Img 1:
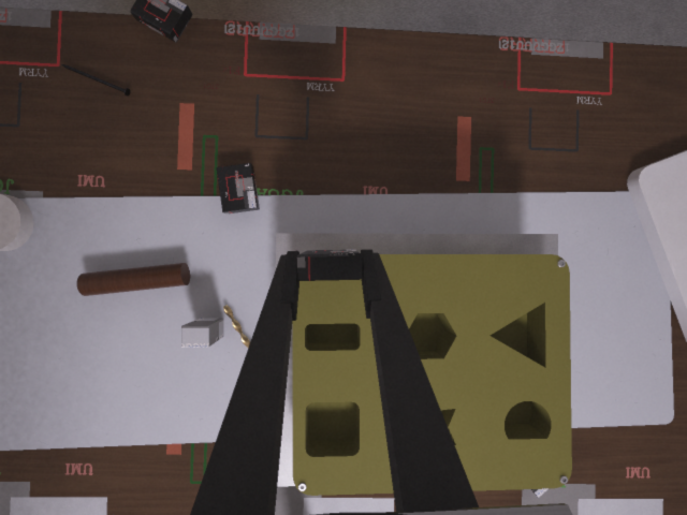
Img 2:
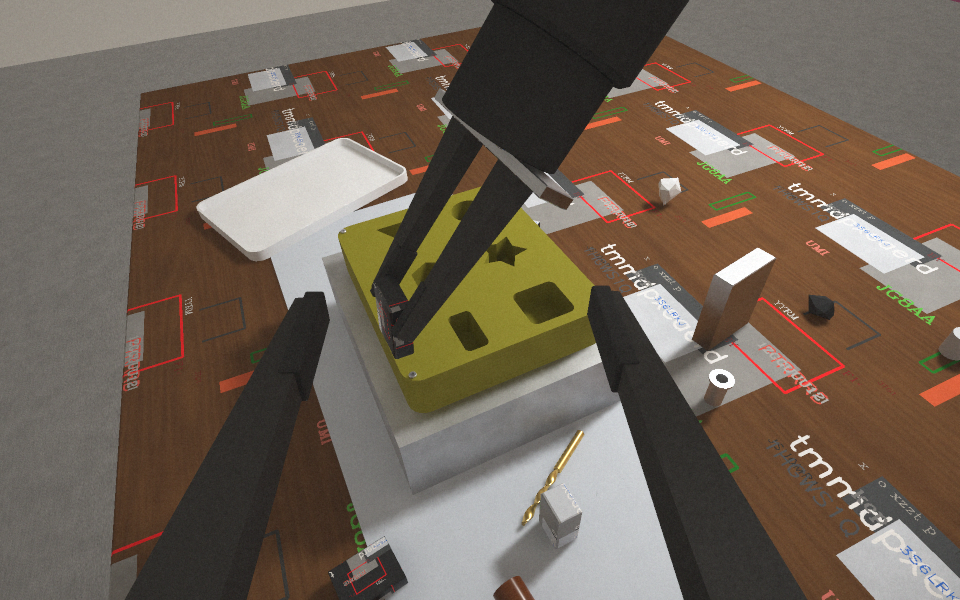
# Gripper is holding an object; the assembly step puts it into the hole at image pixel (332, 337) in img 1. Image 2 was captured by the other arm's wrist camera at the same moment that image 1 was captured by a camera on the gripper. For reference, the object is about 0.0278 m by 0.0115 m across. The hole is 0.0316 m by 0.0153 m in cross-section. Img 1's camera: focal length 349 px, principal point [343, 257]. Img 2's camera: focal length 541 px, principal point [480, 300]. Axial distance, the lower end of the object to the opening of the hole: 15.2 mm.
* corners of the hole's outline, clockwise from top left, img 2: [446, 317], [468, 309], [490, 343], [467, 352]
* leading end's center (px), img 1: [331, 260]
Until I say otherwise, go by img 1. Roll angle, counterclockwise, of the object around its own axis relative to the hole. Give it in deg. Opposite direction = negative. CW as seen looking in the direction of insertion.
1
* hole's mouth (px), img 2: [467, 330]
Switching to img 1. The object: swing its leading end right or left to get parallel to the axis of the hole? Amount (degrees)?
left, 1°
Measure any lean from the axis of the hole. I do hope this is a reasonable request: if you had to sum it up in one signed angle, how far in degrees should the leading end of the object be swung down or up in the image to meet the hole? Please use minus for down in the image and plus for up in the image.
-5°
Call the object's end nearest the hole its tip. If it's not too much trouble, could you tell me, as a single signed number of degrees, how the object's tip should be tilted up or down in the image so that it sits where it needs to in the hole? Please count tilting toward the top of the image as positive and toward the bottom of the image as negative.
-5°
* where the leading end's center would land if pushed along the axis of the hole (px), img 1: [331, 260]
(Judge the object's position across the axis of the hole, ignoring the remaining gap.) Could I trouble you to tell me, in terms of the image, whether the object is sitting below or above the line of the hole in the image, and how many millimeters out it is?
Above, 43.5 mm
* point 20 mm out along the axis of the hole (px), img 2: [465, 307]
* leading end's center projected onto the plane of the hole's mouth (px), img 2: [400, 356]
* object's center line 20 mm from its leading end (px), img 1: [330, 263]
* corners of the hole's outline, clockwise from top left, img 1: [304, 324], [360, 323], [360, 350], [304, 350]
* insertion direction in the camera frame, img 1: [-0.04, 0.01, 1.00]
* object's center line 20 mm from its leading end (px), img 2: [393, 314]
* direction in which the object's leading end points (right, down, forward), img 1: [-0.02, -0.06, 1.00]
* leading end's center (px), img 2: [396, 339]
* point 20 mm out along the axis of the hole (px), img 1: [332, 345]
